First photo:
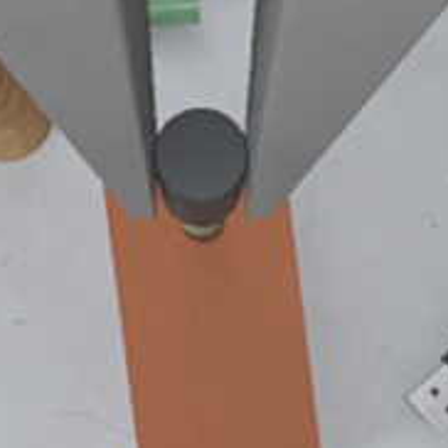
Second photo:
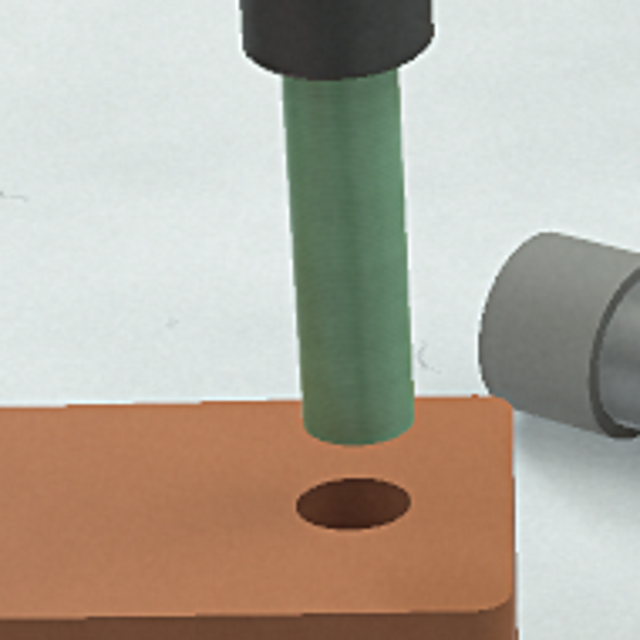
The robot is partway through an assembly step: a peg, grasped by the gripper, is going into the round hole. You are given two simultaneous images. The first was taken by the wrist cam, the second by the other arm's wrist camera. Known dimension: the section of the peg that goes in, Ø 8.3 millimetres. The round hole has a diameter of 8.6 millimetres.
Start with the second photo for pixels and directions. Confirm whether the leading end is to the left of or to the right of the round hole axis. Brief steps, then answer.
Leading end at (358, 419), round hole at (353, 503)
Gap along the axis ≈ 6.9 mm
Pushed straight in, it lands at (362, 502)
Its miss has a component of 9.2 px to the right
Scale that way ≈ 13.5 px/mm
Offset = 9.2 / 13.5 = 0.7 mm
Answer: right
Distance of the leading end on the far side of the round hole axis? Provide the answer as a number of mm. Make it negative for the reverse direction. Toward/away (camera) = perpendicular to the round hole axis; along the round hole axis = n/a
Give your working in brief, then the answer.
Leading end at (358, 419), round hole at (353, 503)
Gap along the axis ≈ 6.9 mm
Pushed straight in, it lands at (362, 502)
Its miss has a component of 0.6 px further from the camera
Scale that way ≈ 6.08 px/mm
Offset = 0.6 / 6.08 = 0.1 mm
Answer: 0.1
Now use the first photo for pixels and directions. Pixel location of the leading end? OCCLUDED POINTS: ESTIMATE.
(200, 212)
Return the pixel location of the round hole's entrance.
(203, 221)
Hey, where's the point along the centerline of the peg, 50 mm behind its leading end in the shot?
(201, 161)
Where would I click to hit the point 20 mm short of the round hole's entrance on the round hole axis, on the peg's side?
(198, 205)
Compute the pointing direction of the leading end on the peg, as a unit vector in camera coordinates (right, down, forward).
[0.00, -0.04, 1.00]
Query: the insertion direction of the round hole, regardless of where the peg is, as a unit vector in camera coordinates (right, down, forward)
[0.04, -0.04, 1.00]
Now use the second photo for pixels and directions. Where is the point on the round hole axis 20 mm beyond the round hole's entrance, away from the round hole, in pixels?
(341, 255)
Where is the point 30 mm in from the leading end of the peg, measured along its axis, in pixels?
(337, 36)
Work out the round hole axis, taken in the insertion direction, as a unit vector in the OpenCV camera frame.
[0.09, 0.88, 0.47]
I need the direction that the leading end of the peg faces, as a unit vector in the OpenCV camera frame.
[0.10, 0.86, 0.51]
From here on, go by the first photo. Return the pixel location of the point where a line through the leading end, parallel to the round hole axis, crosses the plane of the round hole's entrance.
(202, 218)
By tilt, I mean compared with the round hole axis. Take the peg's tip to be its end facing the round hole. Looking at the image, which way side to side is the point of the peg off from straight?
Left
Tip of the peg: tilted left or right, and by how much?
Left by 3°
